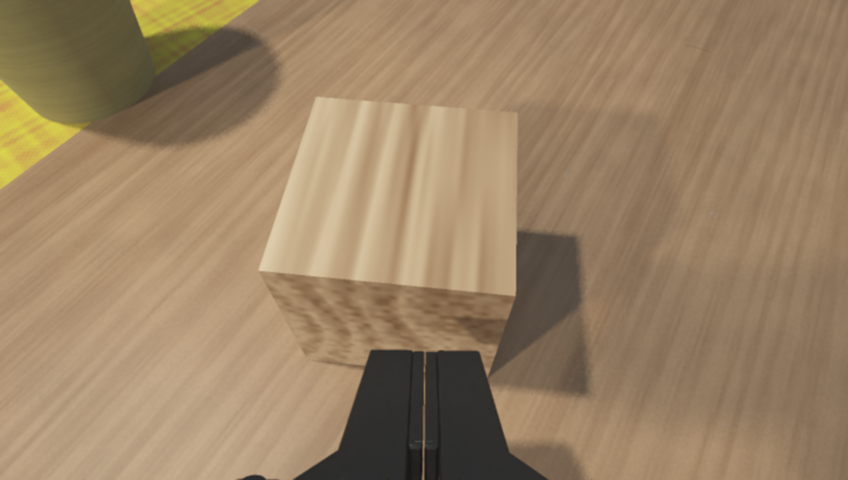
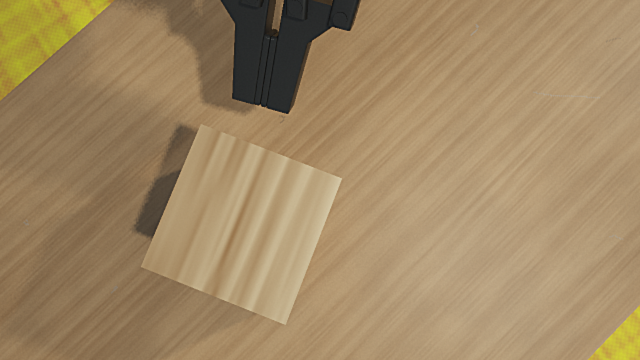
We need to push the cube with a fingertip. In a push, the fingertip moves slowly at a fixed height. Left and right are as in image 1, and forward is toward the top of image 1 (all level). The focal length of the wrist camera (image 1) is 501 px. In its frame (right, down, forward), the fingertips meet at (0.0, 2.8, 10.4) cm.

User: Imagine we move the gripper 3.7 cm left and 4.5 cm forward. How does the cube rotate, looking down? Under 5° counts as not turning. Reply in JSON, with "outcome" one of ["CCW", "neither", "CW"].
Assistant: {"outcome": "CW"}

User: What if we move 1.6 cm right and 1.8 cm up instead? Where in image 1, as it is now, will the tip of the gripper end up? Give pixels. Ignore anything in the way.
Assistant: (516, 340)
